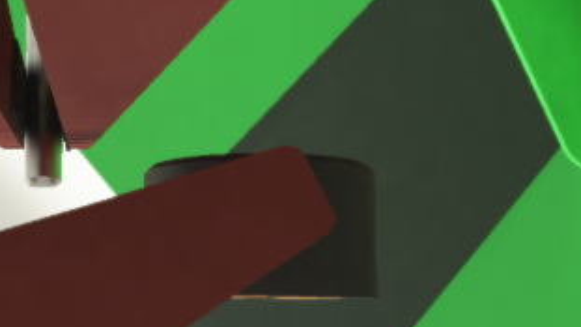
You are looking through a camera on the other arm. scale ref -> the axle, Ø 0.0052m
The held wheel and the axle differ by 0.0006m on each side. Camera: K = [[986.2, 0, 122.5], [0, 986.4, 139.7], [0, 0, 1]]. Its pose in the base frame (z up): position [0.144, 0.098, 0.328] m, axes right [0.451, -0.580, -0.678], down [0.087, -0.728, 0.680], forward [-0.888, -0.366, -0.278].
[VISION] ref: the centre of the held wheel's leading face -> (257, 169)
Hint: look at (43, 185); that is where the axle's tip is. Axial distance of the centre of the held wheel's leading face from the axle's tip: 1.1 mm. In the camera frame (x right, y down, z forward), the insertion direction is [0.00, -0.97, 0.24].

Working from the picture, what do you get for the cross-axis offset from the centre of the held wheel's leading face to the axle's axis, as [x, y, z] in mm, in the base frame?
[-24.6, 7.4, 16.4]

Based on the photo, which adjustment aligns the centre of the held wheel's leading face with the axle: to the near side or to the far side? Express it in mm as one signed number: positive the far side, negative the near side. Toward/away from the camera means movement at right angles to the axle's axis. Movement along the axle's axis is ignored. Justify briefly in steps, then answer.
Leading end at (257, 169), axle at (43, 185)
Gap along the axis ≈ 1.1 mm
Pushed straight on, it lands at (257, 159)
Its miss has a component of 24.2 px to the near side
Scale that way ≈ 1.67 px/mm
Offset = 24.2 / 1.67 = 14.5 mm
=> 14.5

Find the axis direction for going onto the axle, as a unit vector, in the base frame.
[-0.30, 0.62, -0.73]

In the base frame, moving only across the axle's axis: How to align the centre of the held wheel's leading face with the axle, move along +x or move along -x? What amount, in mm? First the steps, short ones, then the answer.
Move right ≈ -26.8 mm, along [0.47, -0.57, -0.68]
Move to the far side ≈ 14.5 mm, along [-0.83, -0.54, -0.12]
x: -26.8 × 0.47 + 14.5 × -0.83 = -24.6 mm
=> 24.6 mm -x

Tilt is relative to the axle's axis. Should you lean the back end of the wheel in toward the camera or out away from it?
toward

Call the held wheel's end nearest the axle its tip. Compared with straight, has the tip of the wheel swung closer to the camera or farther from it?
closer
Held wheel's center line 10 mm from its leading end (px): (258, 254)
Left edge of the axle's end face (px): (27, 185)
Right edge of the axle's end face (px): (58, 185)
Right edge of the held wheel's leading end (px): (371, 170)
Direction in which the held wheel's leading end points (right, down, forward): [0.01, -0.99, 0.17]
